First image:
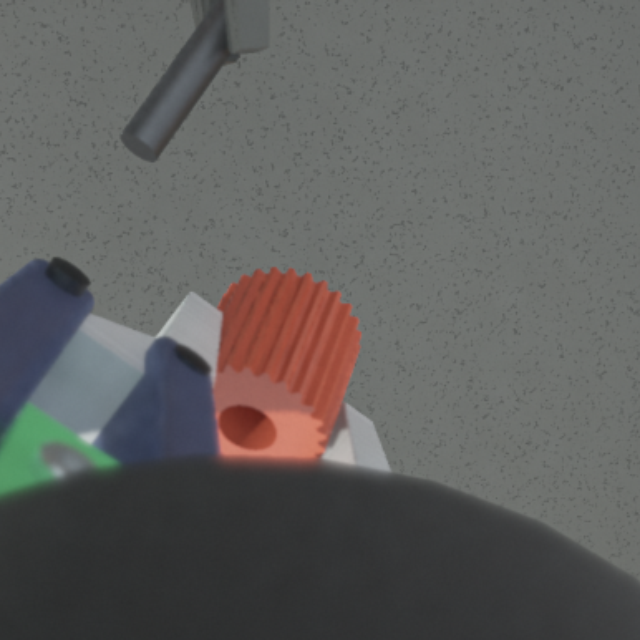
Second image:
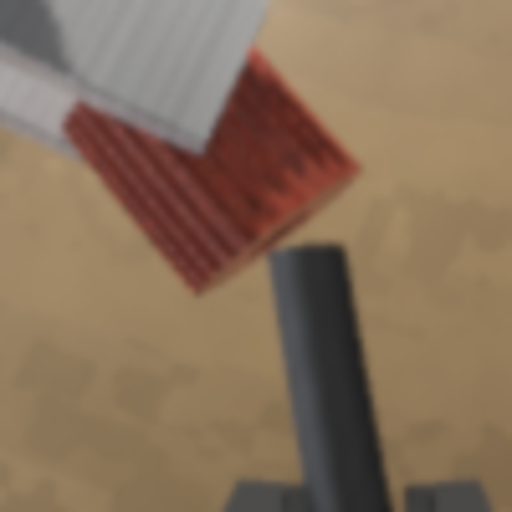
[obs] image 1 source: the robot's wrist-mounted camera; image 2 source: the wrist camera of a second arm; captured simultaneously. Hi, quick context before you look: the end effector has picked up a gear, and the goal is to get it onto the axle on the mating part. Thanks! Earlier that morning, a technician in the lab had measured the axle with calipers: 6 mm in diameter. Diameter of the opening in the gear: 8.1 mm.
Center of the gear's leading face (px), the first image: [289, 327]
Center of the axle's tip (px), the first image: [138, 147]
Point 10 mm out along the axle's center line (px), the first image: [98, 204]
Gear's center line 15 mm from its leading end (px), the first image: [260, 395]
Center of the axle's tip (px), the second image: [306, 250]
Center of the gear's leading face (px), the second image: [280, 233]
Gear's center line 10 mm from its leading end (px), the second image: [215, 158]
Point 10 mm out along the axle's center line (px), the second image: [287, 129]
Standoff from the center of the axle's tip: 7.2 mm
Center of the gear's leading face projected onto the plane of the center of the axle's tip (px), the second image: [291, 302]
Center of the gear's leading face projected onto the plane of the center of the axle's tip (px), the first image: [315, 287]
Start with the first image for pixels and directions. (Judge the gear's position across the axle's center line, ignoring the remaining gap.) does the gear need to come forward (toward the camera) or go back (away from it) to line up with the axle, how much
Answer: forward, 5.7 mm
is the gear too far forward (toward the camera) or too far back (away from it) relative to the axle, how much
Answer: too far back, 5.7 mm
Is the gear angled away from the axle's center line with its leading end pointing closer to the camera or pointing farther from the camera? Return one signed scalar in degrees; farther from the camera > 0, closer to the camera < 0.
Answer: 31.3
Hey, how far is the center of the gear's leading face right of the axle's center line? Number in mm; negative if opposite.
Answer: 31.5
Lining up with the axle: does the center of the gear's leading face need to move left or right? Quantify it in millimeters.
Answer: 31.5 mm left
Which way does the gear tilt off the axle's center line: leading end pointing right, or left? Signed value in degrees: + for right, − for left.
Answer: -3.6
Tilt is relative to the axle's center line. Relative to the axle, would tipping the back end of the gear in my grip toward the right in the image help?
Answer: No
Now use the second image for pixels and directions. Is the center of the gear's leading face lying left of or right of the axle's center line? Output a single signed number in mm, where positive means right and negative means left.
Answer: -1.9
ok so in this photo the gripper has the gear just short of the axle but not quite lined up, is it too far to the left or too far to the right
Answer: too far to the left
